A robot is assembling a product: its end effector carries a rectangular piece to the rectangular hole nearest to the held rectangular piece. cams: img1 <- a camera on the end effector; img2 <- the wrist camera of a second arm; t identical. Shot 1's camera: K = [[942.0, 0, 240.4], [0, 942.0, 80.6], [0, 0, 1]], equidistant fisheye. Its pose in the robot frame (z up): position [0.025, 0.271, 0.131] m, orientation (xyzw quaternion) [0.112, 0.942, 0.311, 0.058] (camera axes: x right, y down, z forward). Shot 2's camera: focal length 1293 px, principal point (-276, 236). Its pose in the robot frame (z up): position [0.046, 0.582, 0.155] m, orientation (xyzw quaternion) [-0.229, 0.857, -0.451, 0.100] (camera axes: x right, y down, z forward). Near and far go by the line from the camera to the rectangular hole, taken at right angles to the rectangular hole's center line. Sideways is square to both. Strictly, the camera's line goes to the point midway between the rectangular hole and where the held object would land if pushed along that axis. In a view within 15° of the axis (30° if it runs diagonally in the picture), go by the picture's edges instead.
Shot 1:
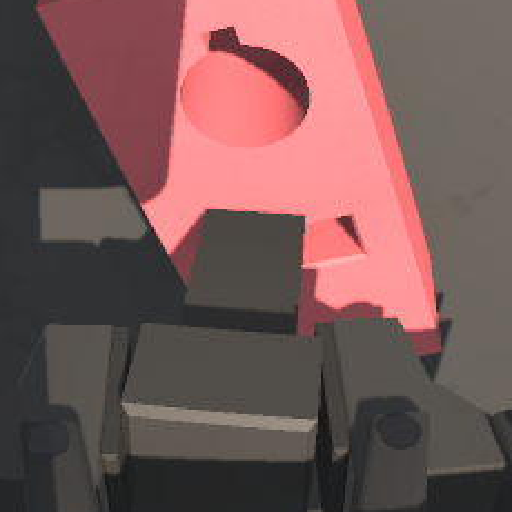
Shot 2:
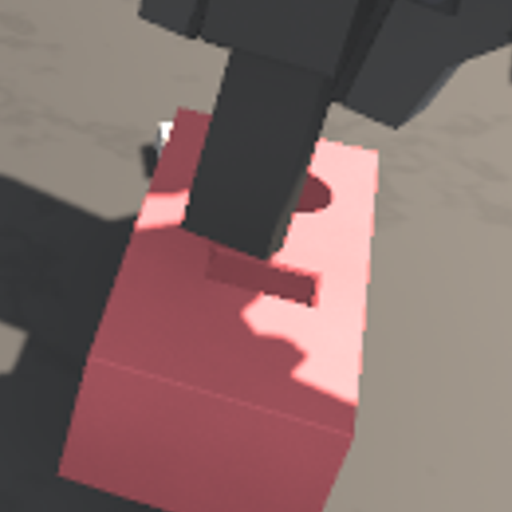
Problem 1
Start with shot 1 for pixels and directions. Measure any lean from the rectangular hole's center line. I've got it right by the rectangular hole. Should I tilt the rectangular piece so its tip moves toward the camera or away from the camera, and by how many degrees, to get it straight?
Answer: Tip toward the camera, 10°
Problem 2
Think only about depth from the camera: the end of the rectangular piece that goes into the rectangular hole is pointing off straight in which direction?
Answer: Away from the camera
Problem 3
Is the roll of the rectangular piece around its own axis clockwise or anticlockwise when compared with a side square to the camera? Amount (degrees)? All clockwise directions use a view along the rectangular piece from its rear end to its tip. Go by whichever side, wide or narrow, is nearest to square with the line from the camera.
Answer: 5 degrees anticlockwise
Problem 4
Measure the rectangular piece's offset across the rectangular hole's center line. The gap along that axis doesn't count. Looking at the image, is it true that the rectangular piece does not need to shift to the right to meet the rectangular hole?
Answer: No
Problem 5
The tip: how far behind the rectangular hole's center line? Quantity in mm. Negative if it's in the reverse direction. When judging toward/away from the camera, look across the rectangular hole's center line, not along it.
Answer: -4.7
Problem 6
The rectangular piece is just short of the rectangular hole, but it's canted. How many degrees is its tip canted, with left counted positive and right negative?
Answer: -3°
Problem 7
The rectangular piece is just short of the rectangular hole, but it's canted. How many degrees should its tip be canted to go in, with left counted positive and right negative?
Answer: +3°
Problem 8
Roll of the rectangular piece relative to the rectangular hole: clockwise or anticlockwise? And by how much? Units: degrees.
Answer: 19 degrees clockwise
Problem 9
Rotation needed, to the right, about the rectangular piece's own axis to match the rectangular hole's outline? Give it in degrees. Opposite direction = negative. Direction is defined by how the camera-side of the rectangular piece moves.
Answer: -19
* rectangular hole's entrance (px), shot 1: (306, 247)
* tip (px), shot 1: (254, 232)
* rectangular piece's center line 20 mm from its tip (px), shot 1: (242, 315)
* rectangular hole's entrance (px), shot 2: (263, 276)
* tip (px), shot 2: (230, 238)
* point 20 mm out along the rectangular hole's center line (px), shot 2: (297, 176)
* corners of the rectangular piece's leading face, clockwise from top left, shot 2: (179, 228), (198, 217), (283, 249), (264, 261)
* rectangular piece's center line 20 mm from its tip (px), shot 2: (263, 132)
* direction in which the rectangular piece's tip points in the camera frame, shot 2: [-0.11, 0.90, 0.43]
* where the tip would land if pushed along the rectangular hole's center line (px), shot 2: (228, 244)
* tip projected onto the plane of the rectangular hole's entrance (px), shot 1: (255, 226)
